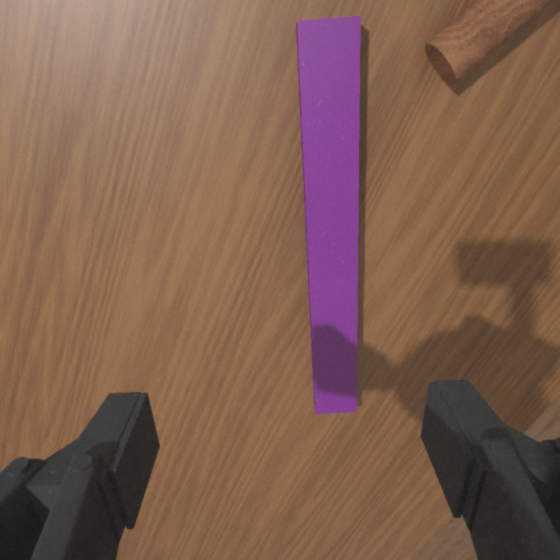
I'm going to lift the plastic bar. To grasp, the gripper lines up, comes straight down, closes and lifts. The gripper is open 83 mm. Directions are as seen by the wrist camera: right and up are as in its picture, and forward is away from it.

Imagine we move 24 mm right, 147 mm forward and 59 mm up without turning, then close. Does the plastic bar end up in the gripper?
Yes.

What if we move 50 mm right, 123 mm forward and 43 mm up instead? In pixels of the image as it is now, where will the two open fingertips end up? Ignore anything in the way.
(298, 280) and (434, 275)

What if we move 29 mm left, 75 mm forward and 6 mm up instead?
(142, 356) and (311, 349)

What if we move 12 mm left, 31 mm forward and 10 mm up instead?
(147, 366) and (363, 358)

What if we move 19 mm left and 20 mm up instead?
(93, 354) and (362, 343)

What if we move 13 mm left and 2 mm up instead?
(112, 412) and (381, 402)

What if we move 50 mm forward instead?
(189, 379) and (382, 372)

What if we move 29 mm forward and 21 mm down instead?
(177, 448) and (397, 440)

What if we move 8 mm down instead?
(154, 445) and (423, 435)
